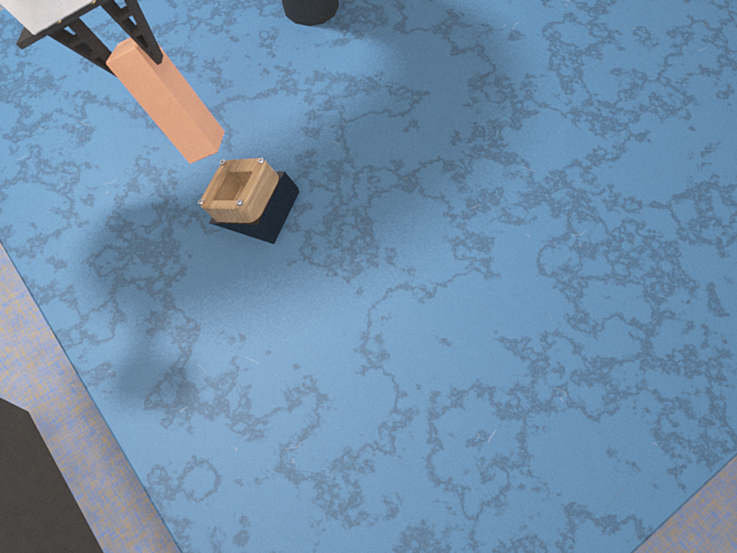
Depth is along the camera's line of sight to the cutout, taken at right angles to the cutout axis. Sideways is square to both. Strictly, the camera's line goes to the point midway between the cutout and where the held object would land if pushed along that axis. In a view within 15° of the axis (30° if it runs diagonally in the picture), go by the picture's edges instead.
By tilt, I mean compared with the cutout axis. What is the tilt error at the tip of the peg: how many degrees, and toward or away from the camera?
6.4° toward the camera
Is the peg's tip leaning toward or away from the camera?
It's leaning toward the camera.
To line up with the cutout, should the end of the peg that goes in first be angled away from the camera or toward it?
away
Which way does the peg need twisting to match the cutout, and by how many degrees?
Clockwise, 23.5°
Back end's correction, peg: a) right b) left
b
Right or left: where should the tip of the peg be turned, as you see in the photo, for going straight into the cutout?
right
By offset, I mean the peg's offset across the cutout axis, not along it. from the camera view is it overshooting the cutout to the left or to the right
to the right
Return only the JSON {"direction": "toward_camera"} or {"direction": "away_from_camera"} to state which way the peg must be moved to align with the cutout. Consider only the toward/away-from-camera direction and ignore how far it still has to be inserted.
{"direction": "toward_camera"}
